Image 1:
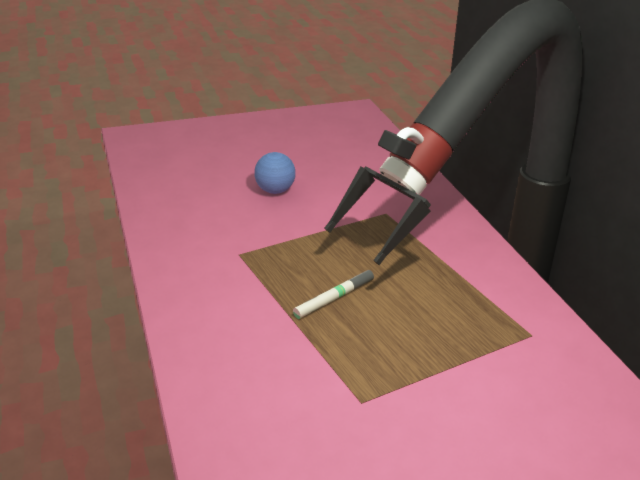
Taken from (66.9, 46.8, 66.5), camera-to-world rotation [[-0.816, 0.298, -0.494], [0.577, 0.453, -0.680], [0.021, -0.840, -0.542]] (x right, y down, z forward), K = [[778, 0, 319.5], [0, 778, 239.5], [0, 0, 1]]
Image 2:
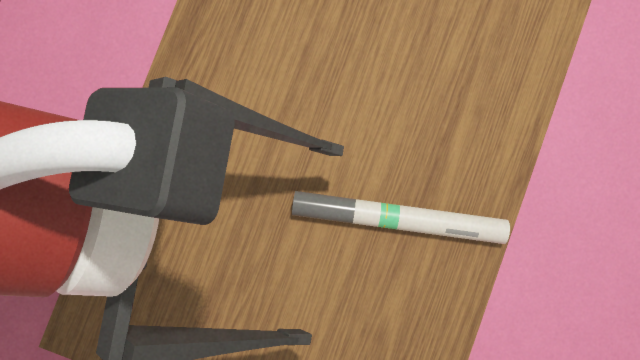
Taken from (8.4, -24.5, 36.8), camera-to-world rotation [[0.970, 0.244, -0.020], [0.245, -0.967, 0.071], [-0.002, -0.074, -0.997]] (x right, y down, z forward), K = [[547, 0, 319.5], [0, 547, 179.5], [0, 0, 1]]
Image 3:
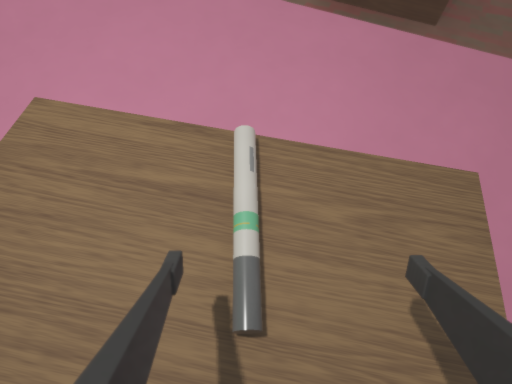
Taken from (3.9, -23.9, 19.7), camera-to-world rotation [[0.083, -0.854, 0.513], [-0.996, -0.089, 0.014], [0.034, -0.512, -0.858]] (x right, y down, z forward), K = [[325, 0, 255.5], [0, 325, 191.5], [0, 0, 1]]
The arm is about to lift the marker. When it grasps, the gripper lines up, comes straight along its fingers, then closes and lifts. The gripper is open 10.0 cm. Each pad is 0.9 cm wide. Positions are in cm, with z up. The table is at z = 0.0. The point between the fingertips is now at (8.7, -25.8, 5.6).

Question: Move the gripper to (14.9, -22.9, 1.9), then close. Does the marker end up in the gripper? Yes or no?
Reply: No
